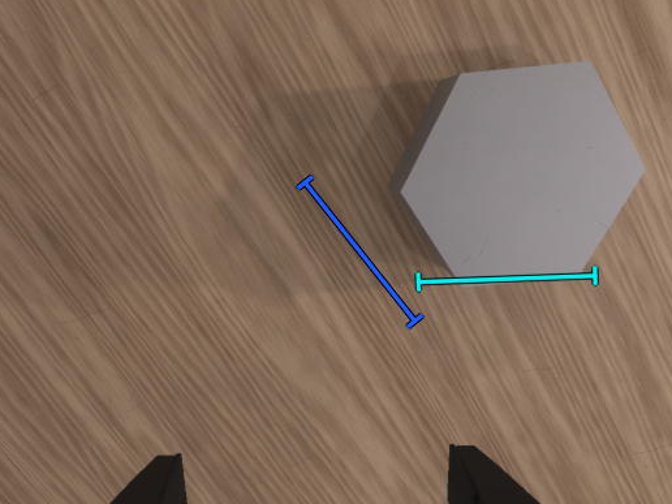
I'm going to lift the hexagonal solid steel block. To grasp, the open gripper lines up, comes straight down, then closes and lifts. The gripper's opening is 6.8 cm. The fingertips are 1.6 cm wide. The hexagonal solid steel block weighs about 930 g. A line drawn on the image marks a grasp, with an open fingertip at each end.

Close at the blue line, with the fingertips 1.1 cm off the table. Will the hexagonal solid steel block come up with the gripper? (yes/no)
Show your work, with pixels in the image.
Open fingertips: (305, 182) and (414, 321)
Way in: clear.
Between the pads: nothing. They close 1.3 cm to the side of it.
Answer: no
